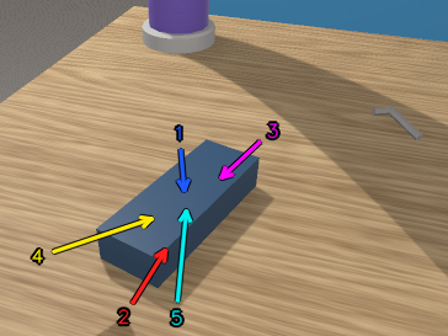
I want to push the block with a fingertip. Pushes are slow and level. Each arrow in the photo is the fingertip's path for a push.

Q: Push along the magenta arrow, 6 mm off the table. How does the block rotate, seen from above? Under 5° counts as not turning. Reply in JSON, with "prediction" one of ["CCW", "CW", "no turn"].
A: {"prediction": "no turn"}
